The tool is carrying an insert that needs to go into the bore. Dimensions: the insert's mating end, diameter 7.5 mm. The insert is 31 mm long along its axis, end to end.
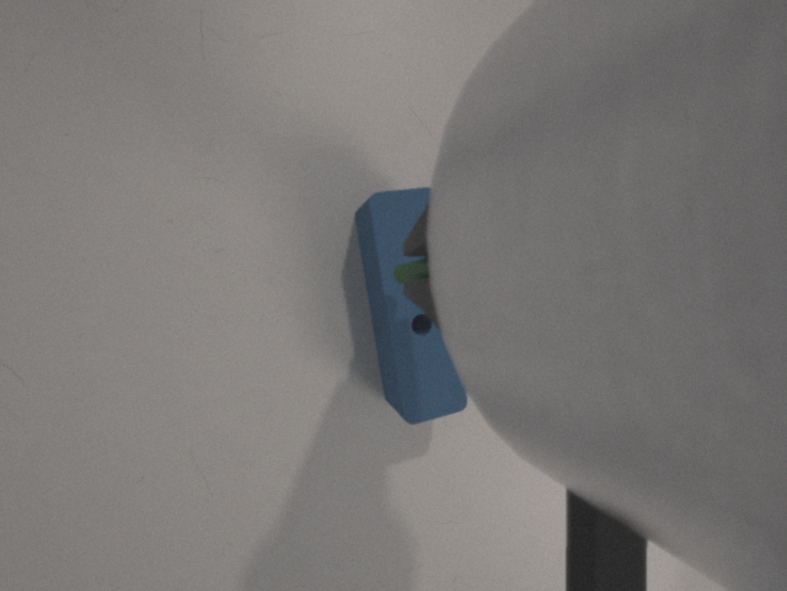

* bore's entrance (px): (421, 324)
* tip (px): (402, 274)
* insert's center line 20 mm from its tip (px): (427, 269)
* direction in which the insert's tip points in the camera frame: [-0.37, 0.03, 0.93]
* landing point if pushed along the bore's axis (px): (393, 275)
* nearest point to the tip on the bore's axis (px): (433, 327)
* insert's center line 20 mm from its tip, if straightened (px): (421, 271)
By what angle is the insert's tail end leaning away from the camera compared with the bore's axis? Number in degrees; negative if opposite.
5
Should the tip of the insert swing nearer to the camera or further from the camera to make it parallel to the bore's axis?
further
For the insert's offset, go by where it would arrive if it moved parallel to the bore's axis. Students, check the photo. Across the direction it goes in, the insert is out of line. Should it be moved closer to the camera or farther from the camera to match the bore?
Farther
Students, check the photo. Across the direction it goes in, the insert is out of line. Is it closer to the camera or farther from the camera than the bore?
Closer
